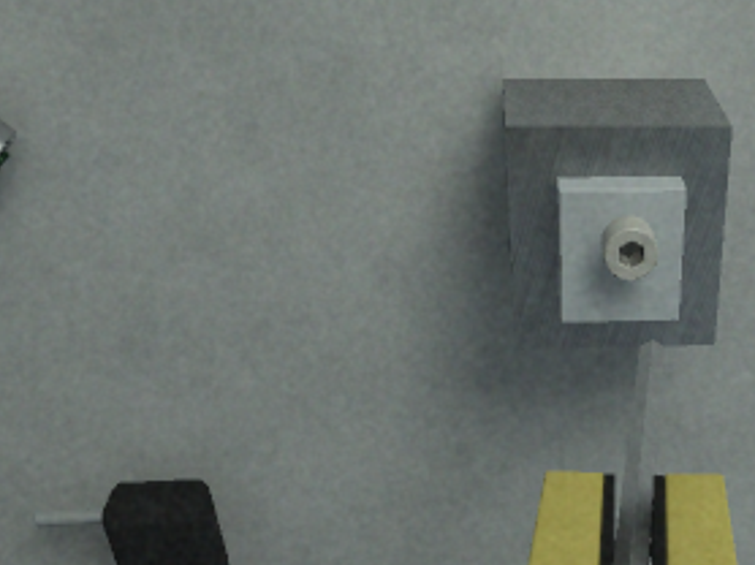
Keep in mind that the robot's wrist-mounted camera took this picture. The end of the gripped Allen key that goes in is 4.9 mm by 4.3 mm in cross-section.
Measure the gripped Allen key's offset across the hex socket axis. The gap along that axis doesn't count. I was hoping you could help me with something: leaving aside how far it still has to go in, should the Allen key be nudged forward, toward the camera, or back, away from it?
forward
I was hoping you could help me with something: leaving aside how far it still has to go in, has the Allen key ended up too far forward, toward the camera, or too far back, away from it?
back
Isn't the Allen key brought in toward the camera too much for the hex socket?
No
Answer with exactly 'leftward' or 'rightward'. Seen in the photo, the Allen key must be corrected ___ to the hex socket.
rightward
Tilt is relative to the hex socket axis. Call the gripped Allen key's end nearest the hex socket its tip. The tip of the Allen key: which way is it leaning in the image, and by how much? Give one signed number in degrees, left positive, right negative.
-8°
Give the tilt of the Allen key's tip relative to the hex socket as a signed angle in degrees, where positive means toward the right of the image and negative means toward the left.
+8°
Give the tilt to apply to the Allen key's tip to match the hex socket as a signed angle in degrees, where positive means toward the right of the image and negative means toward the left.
-8°
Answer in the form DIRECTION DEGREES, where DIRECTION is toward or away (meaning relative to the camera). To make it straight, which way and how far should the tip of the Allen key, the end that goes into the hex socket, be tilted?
toward 7
